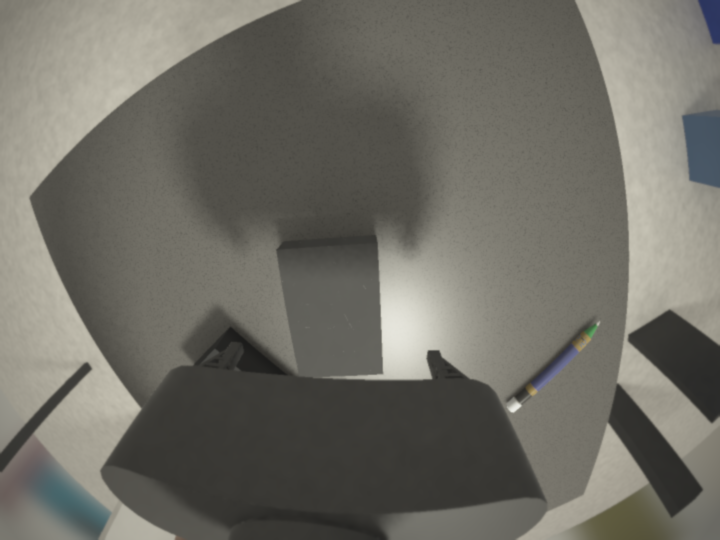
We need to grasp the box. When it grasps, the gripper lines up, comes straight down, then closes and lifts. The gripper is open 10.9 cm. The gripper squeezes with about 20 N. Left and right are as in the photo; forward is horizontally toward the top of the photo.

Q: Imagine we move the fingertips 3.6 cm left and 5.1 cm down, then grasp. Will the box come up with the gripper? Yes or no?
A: No

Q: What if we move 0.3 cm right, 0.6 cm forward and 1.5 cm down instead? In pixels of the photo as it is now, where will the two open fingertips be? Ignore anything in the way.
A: (253, 326) and (427, 332)

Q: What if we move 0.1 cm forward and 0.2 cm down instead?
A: (243, 344) and (426, 351)

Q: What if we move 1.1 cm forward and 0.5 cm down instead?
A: (242, 327) and (427, 334)

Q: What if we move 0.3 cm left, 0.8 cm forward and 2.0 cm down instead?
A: (246, 319) and (417, 325)

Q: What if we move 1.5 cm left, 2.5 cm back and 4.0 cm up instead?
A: (206, 420) and (405, 435)

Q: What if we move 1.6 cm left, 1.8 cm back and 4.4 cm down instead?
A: (245, 333) and (391, 340)

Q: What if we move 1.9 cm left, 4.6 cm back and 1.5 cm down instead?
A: (237, 385) and (389, 394)
